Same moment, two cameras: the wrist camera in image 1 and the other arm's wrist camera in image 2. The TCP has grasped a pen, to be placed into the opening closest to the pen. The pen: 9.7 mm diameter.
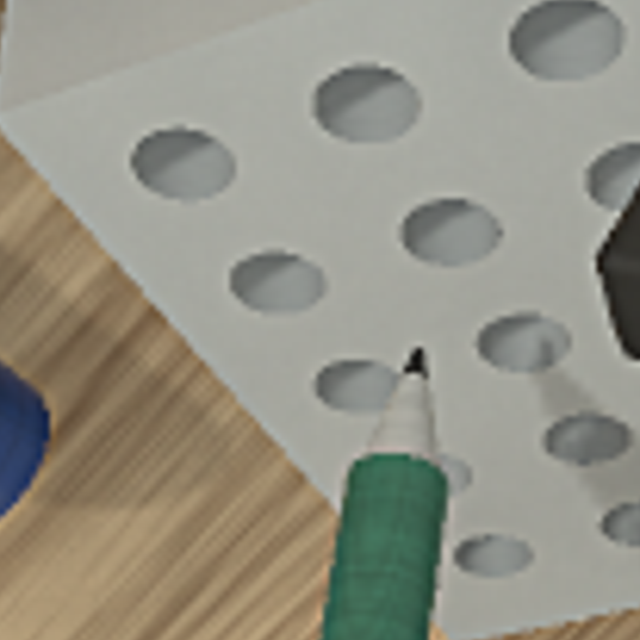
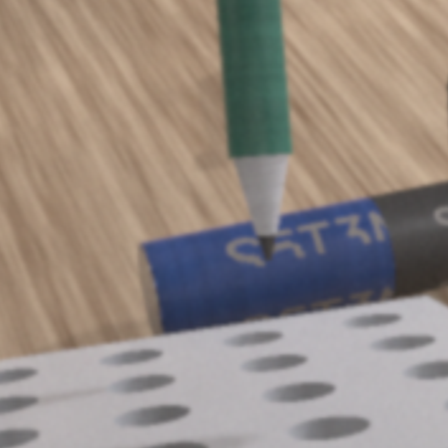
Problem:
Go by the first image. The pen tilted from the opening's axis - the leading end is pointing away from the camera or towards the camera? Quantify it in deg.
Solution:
1 degree away
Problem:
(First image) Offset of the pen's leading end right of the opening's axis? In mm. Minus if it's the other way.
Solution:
-2.9
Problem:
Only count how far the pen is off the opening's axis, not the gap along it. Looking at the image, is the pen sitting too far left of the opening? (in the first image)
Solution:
Yes
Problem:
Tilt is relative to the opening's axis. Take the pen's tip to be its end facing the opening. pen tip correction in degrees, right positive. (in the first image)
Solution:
-6
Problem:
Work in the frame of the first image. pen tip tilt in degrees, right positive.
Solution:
6
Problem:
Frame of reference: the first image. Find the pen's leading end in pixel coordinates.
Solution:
(419, 350)
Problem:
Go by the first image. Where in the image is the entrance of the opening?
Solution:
(451, 233)
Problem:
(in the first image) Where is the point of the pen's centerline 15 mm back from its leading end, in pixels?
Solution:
(398, 479)
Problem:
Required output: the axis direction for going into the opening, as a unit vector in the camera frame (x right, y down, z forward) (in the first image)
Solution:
[0.05, -0.88, 0.47]
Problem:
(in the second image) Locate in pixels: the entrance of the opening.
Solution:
(273, 363)
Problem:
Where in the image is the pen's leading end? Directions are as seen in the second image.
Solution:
(268, 260)
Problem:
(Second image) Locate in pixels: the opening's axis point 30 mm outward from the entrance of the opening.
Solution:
(249, 160)
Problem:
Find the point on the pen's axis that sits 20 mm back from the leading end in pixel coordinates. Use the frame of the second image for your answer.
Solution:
(258, 125)
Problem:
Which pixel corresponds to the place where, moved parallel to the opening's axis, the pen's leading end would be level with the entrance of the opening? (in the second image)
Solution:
(280, 358)
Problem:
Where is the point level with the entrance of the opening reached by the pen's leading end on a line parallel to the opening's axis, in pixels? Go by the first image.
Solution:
(421, 231)
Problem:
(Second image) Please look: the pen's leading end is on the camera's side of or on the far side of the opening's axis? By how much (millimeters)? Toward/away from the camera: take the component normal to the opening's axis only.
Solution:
2.7 mm to the far side
